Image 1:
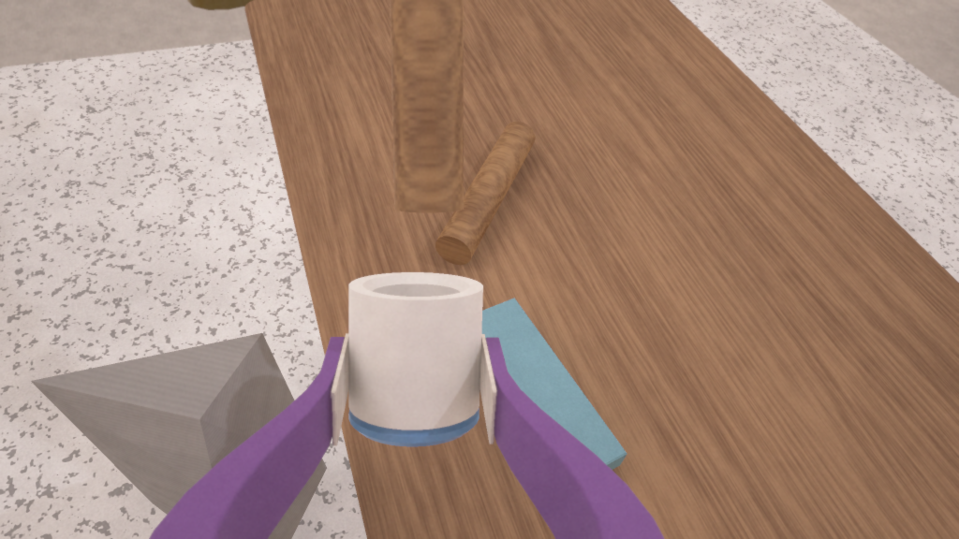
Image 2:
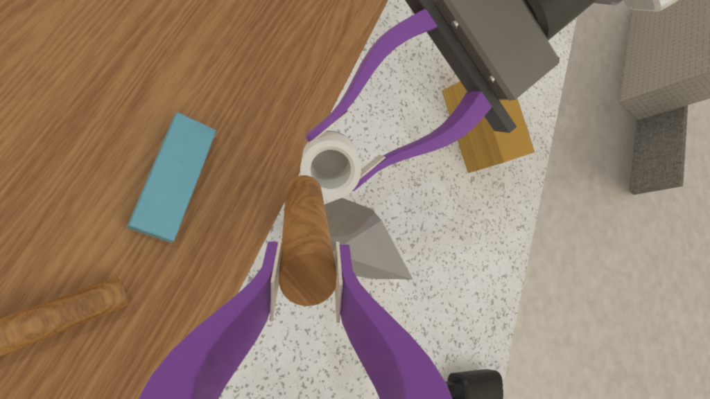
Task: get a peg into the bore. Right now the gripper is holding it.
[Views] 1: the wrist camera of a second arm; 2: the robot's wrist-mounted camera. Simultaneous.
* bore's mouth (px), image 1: (416, 284)
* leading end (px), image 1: (429, 208)
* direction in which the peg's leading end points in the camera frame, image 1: [0.00, 0.98, 0.20]
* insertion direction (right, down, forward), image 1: [-0.03, 0.99, 0.16]
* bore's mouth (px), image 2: (330, 170)
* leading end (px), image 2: (303, 192)
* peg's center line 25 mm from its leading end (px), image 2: (304, 209)
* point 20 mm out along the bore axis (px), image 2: (331, 180)
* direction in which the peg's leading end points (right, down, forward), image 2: [-0.11, -0.28, 0.95]
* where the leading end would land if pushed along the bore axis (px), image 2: (304, 183)
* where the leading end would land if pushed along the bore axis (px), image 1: (428, 273)
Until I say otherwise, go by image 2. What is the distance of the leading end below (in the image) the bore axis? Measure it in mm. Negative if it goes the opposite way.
7
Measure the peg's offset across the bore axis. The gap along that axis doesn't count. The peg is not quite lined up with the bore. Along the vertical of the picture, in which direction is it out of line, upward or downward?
Downward
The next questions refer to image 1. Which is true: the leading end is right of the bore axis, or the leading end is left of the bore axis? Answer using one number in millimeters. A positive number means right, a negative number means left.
3
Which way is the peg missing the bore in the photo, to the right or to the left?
It's missing it to the right.
